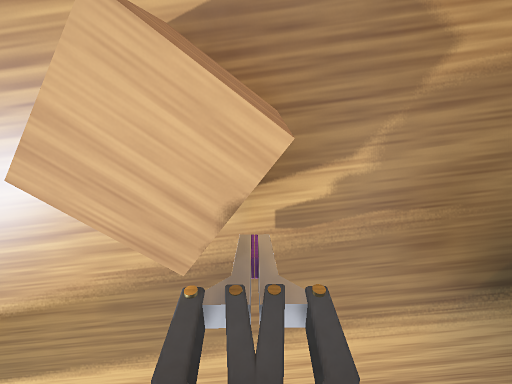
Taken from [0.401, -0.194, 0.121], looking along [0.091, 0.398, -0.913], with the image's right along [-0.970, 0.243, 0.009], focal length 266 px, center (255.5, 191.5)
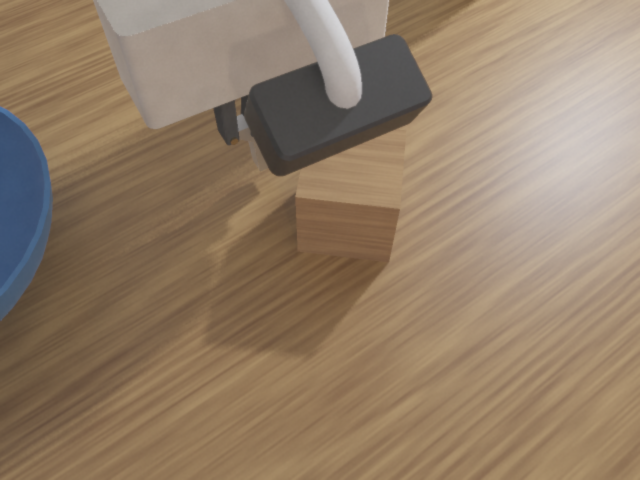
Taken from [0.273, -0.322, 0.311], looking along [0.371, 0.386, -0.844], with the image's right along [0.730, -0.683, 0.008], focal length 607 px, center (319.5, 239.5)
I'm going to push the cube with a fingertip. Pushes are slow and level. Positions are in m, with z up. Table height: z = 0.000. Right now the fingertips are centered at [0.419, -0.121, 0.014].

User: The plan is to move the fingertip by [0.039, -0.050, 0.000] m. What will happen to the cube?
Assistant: It slides, and turns clockwise by about 50° (seen from above).

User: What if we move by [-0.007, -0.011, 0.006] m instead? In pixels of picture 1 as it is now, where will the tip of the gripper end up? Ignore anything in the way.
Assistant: [264, 227]

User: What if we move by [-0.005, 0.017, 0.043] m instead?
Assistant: [279, 348]

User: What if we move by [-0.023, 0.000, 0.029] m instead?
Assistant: [314, 276]

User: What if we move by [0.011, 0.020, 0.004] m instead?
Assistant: [243, 285]
